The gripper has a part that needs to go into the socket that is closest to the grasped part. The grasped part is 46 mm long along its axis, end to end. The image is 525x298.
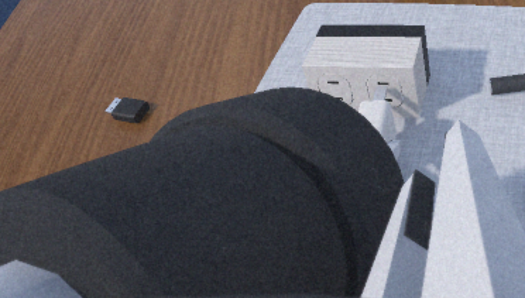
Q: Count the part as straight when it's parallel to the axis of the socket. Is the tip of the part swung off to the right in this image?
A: No.
